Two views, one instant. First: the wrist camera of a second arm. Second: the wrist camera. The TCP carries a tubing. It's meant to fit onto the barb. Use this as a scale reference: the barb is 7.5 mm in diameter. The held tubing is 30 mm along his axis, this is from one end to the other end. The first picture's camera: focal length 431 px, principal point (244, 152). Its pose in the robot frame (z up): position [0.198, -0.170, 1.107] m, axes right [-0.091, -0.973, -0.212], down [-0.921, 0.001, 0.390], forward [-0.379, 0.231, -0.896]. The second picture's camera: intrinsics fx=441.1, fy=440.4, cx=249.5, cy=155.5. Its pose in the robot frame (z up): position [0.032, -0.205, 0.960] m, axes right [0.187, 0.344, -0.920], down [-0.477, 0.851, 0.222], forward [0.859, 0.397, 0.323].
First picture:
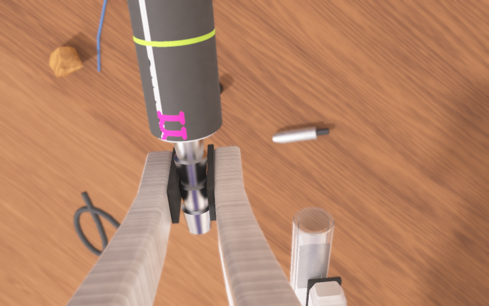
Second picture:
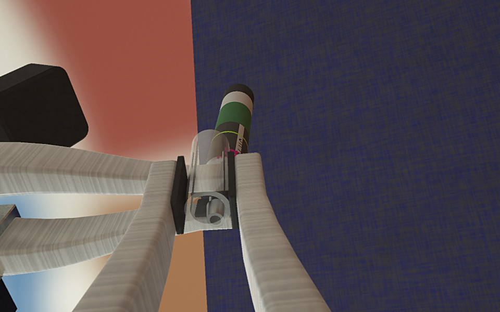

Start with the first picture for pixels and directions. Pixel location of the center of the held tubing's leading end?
(313, 219)
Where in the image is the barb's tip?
(199, 226)
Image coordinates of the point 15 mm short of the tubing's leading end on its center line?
(310, 258)
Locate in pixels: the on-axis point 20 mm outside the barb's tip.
(207, 284)
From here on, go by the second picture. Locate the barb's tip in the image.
(215, 220)
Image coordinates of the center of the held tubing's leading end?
(210, 145)
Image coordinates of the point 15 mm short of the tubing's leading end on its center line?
(209, 174)
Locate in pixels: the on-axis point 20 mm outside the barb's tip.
(206, 264)
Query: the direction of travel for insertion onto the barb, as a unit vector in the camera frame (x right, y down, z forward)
[0.05, -0.50, 0.86]
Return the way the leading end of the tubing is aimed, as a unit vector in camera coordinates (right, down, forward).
[-0.06, -0.50, 0.86]
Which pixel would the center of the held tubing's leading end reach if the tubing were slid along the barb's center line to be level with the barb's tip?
(212, 140)
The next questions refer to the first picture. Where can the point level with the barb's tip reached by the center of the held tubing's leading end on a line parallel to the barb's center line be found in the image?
(314, 210)
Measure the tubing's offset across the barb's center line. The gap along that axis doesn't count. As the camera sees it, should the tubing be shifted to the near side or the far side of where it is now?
the near side
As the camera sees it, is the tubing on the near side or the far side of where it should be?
the far side
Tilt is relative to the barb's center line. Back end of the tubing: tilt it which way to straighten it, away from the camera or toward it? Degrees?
Toward the camera, 6.2°
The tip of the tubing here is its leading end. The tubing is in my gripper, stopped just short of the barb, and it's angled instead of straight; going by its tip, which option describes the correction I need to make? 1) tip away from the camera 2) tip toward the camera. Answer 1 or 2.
1
